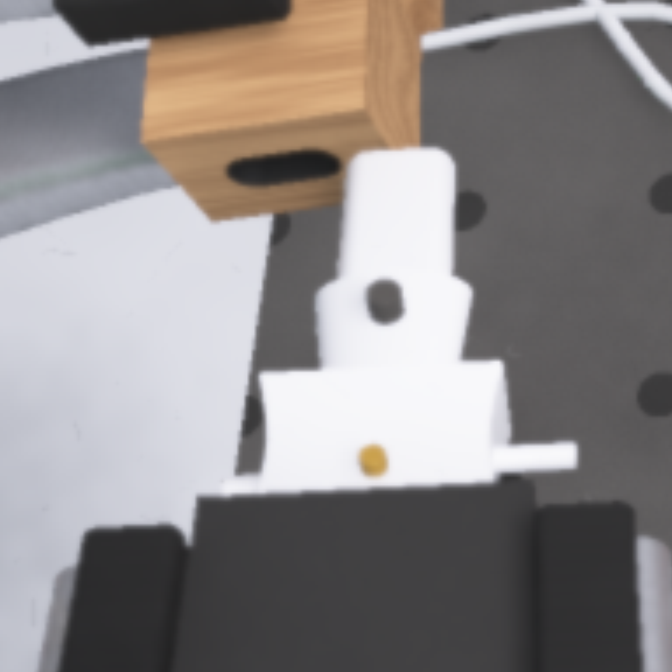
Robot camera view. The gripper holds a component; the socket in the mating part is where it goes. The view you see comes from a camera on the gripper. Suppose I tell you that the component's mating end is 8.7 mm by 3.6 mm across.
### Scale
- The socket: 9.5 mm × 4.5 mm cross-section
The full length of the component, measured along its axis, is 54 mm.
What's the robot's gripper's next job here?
Tilt the component's rear end 18 degrees further from the camera, pivoting on its tip. Turn it 11 degrees anticlockwise, as seen from its rear end. Move the component 9.3 mm to the left and 3.6 mm further from the camera. Then push it straight in.
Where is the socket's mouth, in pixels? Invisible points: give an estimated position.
[283, 168]
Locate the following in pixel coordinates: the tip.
[400, 166]
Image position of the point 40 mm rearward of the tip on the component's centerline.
[378, 576]
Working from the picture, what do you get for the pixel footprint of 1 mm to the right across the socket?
12.5
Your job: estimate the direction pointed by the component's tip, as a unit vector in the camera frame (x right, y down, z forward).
[-0.02, -0.76, 0.65]
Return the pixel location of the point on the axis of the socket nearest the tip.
[282, 183]
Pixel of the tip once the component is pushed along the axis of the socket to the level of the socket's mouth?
[401, 151]
